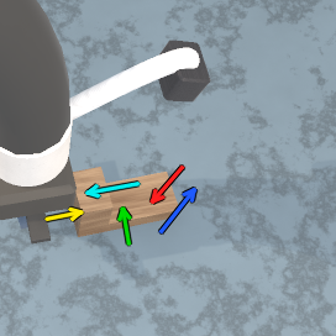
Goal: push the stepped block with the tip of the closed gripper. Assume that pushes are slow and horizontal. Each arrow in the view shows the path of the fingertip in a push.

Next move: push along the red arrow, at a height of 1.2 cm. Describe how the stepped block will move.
It slides, and turns clockwise by about 10° (seen from above).
